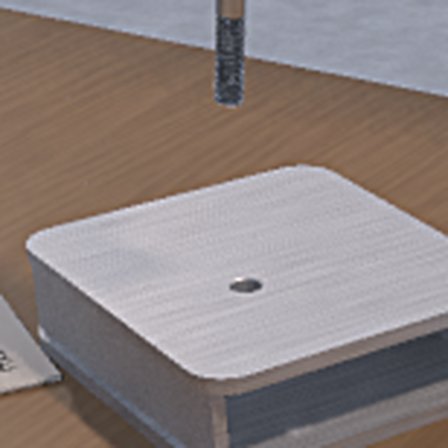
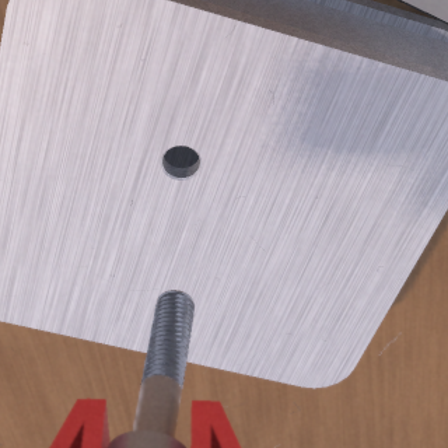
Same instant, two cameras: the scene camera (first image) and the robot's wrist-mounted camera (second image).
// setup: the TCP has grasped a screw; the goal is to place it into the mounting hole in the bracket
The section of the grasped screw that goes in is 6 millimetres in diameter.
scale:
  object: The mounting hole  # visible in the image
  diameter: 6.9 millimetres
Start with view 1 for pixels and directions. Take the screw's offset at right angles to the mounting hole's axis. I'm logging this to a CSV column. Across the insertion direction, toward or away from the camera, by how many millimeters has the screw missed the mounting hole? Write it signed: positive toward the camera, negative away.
1
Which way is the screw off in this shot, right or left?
It's off to the left.
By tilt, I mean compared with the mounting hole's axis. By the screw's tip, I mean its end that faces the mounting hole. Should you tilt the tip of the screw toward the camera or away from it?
toward
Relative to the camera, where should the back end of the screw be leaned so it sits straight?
Away from the camera
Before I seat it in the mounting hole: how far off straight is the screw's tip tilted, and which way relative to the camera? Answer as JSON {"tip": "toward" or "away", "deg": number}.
{"tip": "away", "deg": 2}
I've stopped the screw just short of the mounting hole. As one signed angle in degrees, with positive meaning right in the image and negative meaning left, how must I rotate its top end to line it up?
-5°
